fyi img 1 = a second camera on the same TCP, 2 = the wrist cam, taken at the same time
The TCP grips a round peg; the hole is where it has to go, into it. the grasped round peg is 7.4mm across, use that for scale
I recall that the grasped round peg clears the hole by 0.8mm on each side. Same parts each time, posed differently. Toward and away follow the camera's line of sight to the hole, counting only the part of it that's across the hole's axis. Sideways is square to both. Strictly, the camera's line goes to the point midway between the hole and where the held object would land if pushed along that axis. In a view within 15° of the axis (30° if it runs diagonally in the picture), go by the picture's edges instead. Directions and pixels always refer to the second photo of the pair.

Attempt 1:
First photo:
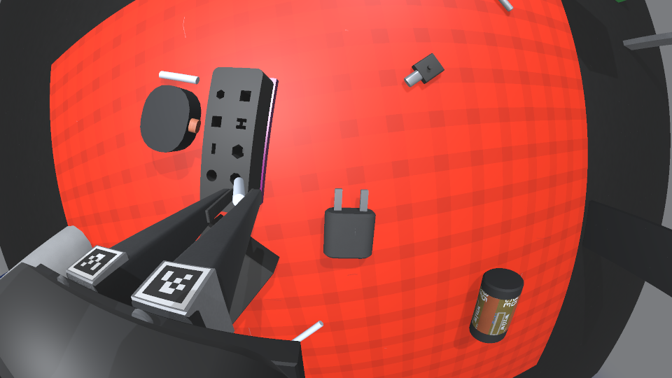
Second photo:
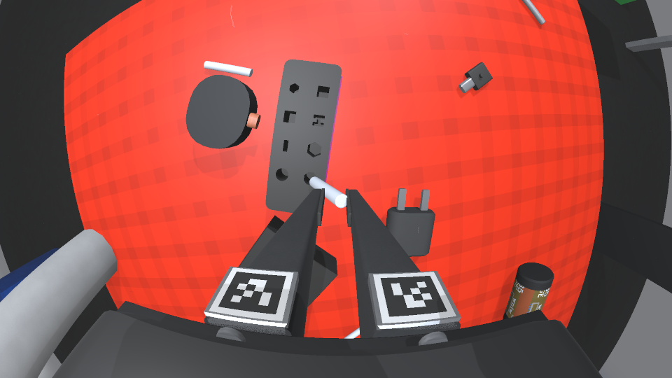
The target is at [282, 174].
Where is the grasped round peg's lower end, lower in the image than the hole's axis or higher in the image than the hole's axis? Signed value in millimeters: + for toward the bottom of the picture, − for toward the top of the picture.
5.1
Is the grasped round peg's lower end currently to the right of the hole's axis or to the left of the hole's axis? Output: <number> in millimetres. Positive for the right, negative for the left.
22.5
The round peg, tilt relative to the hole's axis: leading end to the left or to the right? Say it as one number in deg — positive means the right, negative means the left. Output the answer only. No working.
-20
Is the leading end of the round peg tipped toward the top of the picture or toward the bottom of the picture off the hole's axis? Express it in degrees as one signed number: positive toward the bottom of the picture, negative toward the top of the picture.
-3
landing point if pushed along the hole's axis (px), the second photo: [314, 181]

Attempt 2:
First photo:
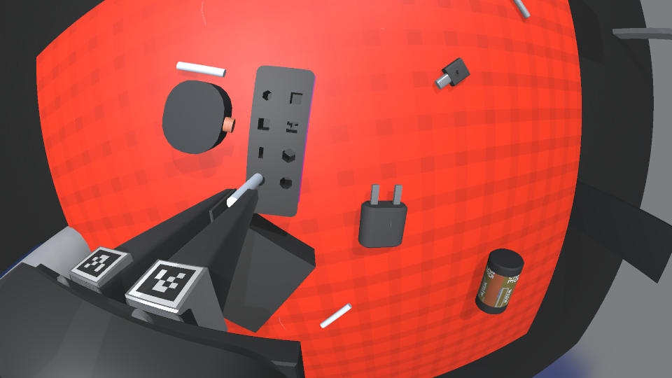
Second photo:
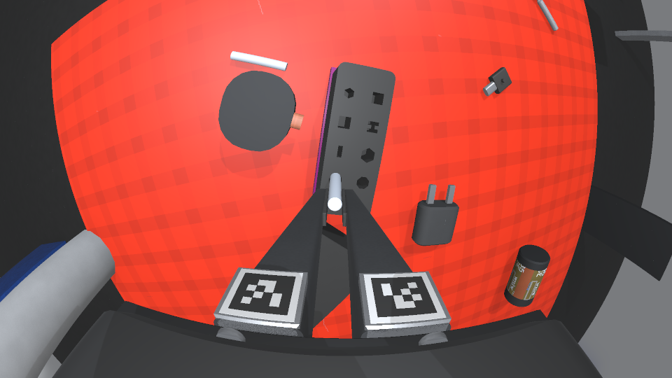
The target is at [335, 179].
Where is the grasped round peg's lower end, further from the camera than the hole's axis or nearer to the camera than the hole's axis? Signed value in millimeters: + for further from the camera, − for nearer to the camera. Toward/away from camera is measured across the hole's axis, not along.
-1.7
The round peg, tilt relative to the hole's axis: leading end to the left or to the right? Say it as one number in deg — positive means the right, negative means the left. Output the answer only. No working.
7
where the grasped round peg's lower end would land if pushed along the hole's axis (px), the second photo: [335, 177]
